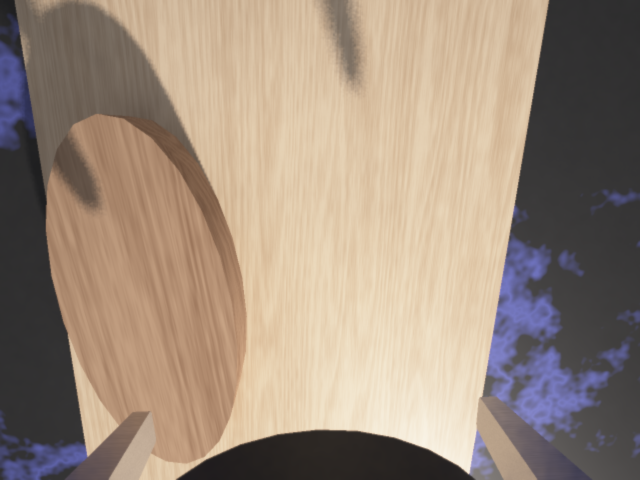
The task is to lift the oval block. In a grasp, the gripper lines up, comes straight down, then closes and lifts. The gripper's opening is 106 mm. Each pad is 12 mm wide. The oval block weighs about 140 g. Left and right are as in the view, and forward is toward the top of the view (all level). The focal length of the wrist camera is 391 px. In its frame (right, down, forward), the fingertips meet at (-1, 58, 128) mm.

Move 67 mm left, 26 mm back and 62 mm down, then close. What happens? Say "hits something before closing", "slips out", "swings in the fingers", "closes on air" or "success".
success

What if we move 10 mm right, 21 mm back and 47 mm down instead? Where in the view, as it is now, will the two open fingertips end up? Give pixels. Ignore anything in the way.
(221, 388) and (451, 378)

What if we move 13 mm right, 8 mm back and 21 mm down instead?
(210, 401) and (484, 389)

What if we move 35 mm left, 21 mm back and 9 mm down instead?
(71, 458) and (365, 445)
